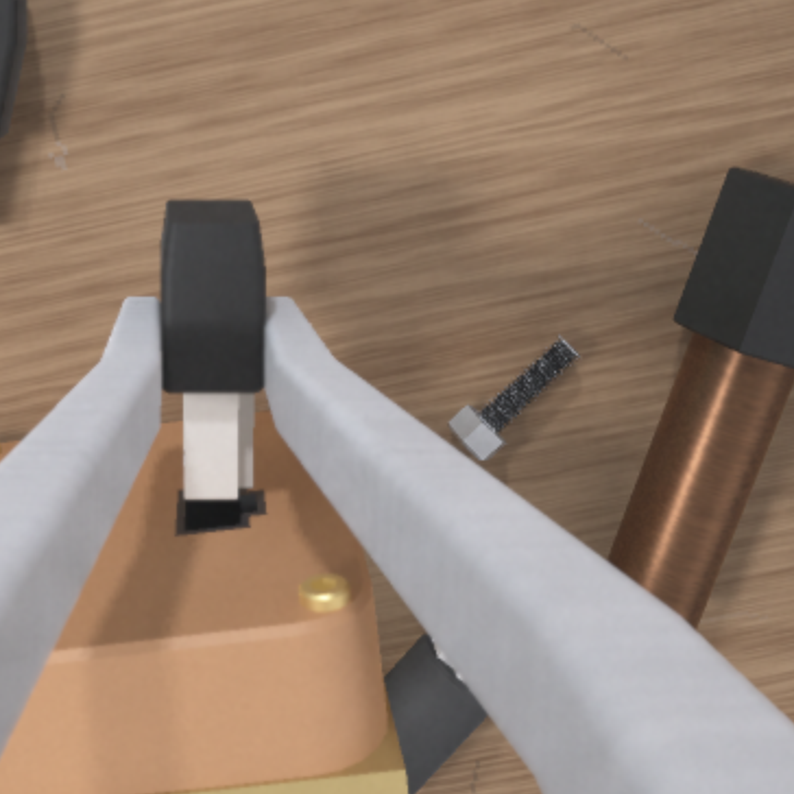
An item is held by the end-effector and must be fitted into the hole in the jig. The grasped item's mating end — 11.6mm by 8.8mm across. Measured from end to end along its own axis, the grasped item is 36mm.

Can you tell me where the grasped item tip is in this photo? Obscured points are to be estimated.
[209, 482]
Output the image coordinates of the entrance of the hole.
[212, 508]
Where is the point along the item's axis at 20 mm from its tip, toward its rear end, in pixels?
[210, 334]
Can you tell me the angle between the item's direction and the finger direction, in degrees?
89
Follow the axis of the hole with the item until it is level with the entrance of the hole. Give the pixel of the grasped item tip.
[212, 508]
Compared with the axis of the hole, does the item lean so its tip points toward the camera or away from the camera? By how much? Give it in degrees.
1° away
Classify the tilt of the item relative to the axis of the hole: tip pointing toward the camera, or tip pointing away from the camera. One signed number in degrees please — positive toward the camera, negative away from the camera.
-1
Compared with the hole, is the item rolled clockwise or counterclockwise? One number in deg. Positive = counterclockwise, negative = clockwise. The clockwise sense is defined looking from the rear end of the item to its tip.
2
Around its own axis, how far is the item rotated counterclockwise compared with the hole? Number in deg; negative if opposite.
2
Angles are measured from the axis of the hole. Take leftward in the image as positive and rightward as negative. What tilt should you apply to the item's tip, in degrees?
-8°
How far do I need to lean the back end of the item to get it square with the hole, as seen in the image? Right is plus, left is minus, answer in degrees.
-8°
